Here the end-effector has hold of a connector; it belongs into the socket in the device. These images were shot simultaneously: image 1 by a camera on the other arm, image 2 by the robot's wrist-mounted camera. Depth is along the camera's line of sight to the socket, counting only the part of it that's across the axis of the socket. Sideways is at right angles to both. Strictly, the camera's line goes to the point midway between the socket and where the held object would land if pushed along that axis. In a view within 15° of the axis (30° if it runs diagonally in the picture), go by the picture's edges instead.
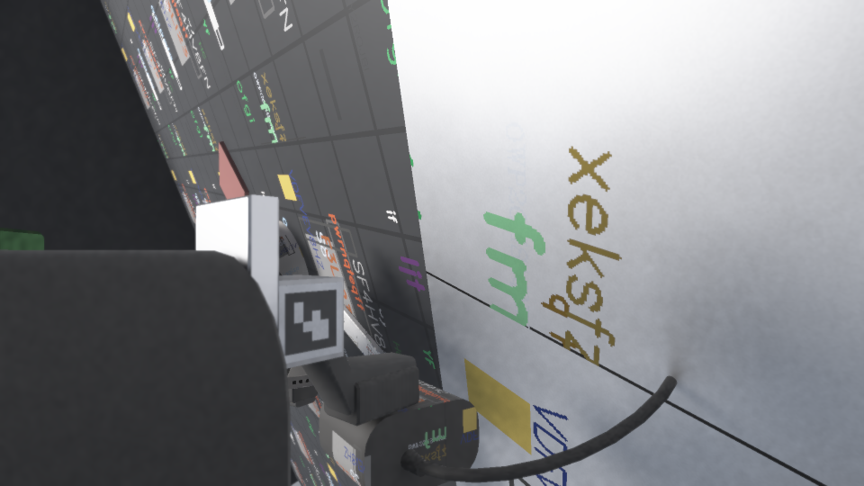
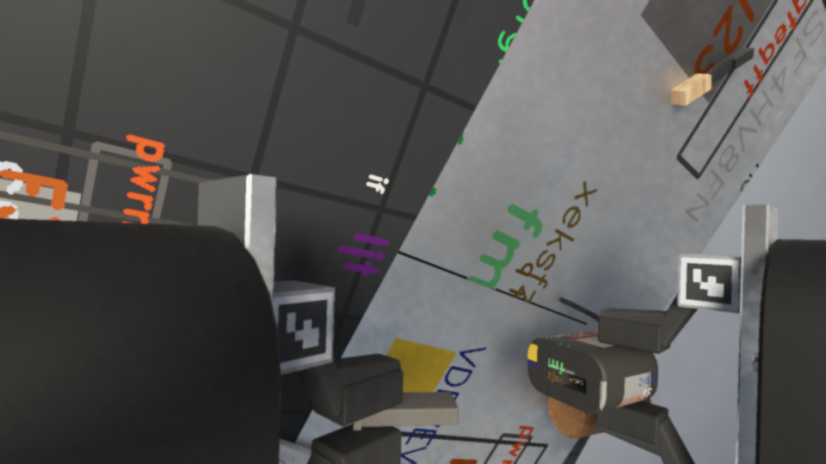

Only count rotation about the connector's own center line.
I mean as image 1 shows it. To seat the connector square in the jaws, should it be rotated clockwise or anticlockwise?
Clockwise
